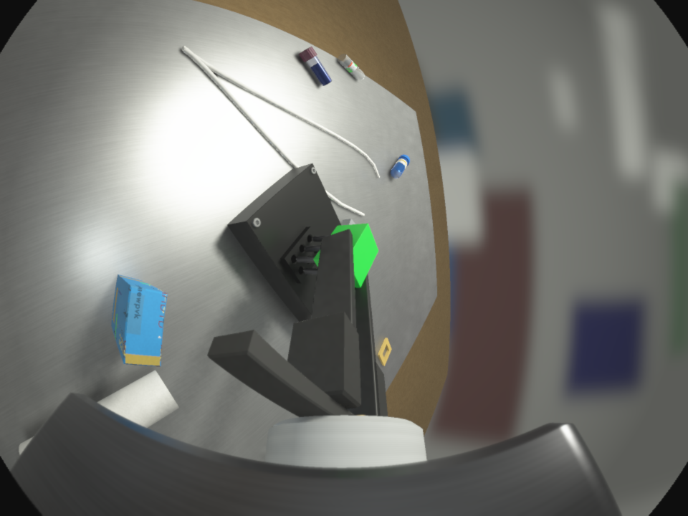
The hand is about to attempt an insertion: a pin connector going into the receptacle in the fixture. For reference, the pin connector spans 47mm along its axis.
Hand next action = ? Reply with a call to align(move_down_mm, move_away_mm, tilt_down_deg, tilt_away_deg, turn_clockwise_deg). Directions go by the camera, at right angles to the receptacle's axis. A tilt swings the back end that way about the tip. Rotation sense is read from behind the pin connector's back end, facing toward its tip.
align(-0.3, 0.3, 0, 0, 0)
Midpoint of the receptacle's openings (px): (305, 254)
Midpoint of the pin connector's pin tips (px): (310, 254)
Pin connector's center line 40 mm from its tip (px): (355, 254)
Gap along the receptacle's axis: 5 mm
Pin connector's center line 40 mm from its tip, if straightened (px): (355, 254)
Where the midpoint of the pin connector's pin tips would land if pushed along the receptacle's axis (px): (305, 254)
